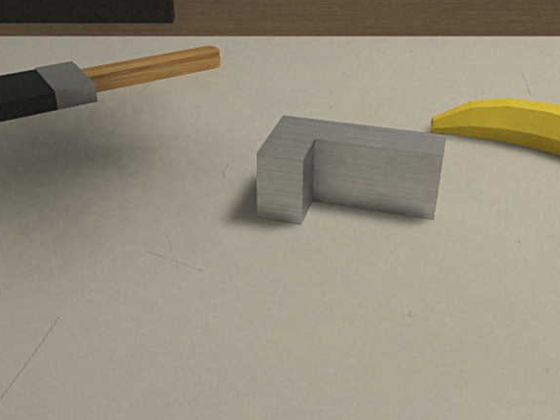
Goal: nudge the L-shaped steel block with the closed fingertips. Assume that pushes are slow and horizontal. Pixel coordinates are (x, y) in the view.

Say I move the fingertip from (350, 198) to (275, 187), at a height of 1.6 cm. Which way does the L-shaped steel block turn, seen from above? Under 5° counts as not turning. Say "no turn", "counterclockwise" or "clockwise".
clockwise
